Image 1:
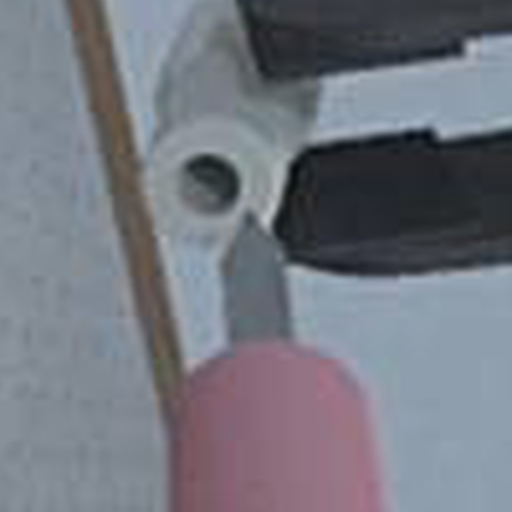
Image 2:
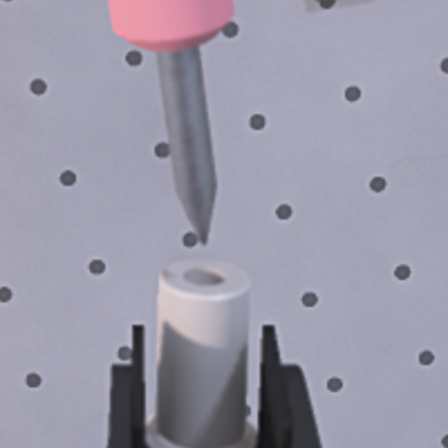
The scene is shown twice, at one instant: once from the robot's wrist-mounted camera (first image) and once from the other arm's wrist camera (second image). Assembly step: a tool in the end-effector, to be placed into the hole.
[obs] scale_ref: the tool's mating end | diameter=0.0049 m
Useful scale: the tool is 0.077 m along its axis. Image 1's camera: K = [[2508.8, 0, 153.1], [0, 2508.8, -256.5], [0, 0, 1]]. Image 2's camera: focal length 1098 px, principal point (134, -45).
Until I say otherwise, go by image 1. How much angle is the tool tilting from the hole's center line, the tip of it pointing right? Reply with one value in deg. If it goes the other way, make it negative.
-10
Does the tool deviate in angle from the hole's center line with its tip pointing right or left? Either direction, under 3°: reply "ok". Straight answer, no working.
left
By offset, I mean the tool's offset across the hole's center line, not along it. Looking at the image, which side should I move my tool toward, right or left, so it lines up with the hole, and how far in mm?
Left, 3.6 mm
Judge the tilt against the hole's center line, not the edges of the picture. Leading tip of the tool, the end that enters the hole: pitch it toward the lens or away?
Away
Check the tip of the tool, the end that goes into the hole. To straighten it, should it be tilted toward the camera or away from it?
Away from it
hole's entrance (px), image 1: (208, 185)
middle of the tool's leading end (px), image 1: (248, 214)
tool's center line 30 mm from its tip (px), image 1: (270, 446)
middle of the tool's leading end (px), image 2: (203, 244)
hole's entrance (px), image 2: (204, 276)
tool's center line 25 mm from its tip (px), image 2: (176, 45)
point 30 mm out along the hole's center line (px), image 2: (211, 34)
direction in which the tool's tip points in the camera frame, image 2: [0.14, 0.96, 0.26]
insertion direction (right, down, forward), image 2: [-0.02, 0.99, 0.14]
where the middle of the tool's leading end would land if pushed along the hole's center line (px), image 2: (202, 289)
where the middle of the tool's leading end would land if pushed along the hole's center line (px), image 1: (256, 188)
